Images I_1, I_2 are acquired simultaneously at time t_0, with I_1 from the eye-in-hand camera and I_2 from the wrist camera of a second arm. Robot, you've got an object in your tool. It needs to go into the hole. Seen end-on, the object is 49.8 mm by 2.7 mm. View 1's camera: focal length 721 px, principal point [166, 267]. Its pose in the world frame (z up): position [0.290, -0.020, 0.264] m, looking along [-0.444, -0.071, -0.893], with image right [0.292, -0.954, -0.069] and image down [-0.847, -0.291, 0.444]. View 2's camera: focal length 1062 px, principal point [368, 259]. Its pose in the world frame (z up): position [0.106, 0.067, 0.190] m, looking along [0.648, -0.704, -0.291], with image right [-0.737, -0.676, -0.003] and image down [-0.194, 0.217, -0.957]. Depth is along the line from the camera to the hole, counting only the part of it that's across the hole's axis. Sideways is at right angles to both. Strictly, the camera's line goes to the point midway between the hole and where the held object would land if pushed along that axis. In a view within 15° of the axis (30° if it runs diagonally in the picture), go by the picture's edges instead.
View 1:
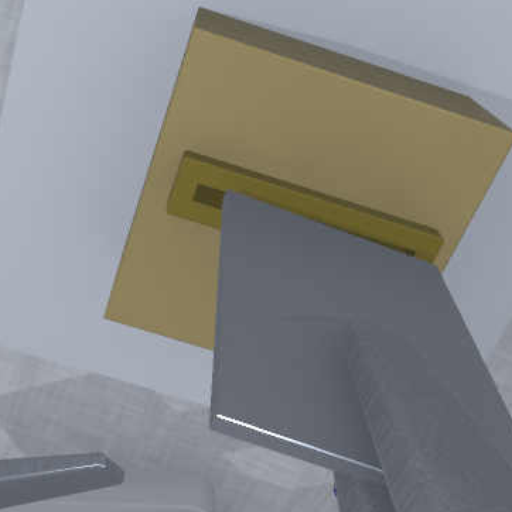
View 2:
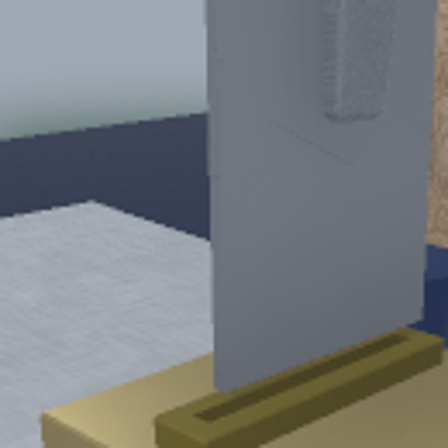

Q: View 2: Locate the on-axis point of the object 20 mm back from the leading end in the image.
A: [328, 249]
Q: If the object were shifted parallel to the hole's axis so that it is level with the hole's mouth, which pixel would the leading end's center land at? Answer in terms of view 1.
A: [329, 228]
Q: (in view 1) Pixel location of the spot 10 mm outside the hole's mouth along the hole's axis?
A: [309, 244]
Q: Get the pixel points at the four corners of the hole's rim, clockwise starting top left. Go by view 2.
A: [192, 415], [395, 333], [411, 338], [208, 423]
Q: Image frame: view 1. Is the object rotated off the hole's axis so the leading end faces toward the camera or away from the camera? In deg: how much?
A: 2 degrees toward
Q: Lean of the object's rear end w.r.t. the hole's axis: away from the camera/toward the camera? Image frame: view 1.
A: away
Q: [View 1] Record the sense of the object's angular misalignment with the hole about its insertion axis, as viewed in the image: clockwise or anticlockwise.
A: clockwise
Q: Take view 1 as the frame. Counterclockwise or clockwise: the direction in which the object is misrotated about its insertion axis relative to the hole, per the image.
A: clockwise
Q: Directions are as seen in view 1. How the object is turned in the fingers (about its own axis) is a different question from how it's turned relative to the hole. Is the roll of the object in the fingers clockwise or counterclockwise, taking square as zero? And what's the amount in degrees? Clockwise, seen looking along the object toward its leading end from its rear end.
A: 0 degrees
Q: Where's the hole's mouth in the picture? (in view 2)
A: [311, 373]
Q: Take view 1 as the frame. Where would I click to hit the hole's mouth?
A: [304, 226]
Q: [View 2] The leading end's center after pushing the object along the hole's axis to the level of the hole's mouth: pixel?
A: [326, 363]
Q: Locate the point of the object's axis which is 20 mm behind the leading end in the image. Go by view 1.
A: [341, 277]
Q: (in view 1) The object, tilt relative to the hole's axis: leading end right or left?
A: right
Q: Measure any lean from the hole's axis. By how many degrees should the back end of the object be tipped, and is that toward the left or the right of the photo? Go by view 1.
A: 2°, toward the right.
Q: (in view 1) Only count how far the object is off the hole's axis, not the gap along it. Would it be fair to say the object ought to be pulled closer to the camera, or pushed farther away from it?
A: pulled
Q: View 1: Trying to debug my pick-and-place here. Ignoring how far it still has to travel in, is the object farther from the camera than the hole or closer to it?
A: Farther
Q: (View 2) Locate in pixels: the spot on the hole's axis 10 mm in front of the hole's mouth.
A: [310, 322]
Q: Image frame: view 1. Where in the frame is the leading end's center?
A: [330, 232]
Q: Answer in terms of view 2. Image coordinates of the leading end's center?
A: [326, 351]
